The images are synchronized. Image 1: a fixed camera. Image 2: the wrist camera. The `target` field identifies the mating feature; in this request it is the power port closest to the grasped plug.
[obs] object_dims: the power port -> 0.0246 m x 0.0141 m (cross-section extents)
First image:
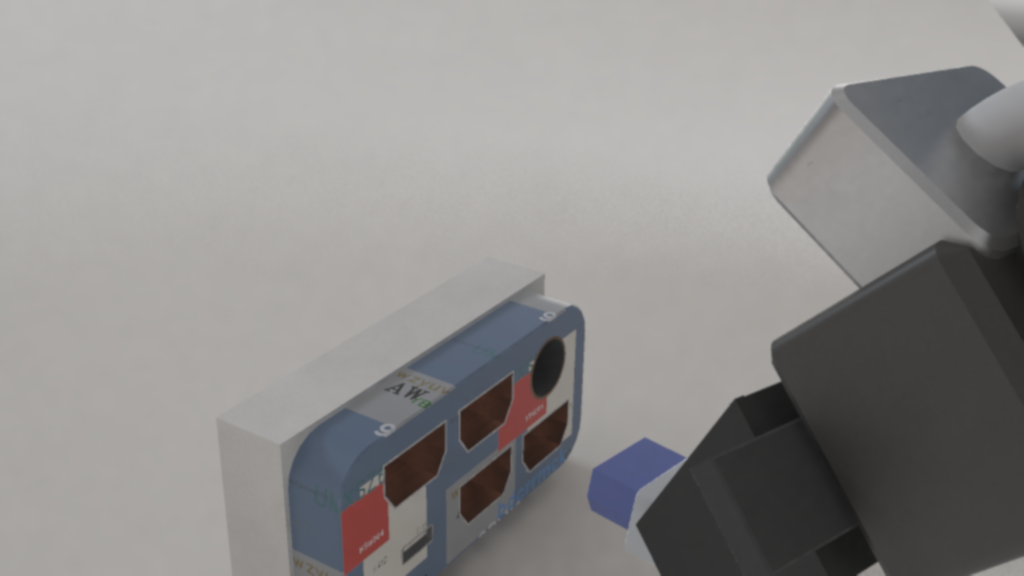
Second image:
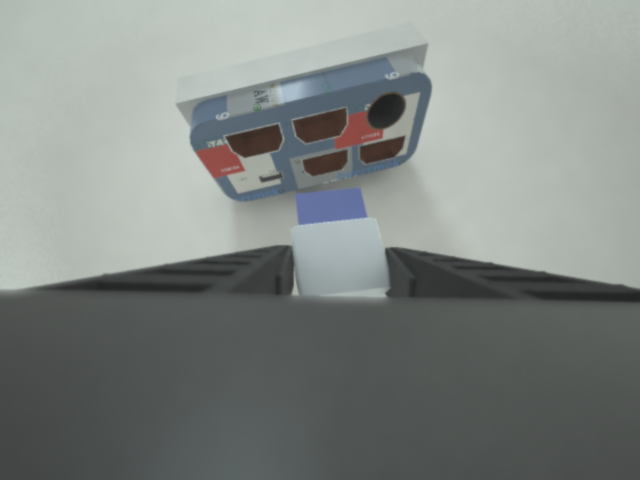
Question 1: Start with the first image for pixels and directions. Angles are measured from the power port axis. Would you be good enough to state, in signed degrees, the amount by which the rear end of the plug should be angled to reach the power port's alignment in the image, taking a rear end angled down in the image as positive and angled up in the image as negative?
-6°
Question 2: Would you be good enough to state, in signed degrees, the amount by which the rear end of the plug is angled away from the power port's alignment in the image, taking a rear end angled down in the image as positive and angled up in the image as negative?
+6°
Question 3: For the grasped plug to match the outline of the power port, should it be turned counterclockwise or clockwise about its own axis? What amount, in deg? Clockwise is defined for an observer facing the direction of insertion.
7° counterclockwise
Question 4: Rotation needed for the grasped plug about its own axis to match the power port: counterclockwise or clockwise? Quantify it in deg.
7° counterclockwise
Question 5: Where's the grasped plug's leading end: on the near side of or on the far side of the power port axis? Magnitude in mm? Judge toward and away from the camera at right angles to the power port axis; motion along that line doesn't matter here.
5.4 mm to the near side
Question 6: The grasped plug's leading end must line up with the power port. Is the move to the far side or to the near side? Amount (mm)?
5.4 mm to the far side
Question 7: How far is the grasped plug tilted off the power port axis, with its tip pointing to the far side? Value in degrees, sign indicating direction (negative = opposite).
0
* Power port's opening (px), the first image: (486, 414)
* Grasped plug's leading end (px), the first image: (613, 475)
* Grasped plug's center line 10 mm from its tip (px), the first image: (648, 492)
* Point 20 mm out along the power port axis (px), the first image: (550, 437)
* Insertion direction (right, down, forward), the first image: [-0.83, -0.25, 0.49]
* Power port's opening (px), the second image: (321, 127)
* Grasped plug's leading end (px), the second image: (327, 200)
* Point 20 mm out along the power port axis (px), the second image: (330, 157)
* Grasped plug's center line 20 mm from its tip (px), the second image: (335, 248)
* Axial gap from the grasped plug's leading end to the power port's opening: 42.5 mm
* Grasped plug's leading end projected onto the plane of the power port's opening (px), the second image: (308, 129)
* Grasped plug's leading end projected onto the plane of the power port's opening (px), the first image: (473, 422)
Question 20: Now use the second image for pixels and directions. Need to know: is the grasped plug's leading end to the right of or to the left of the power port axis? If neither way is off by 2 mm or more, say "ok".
Left
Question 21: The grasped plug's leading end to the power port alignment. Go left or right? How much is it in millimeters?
6.1 mm right
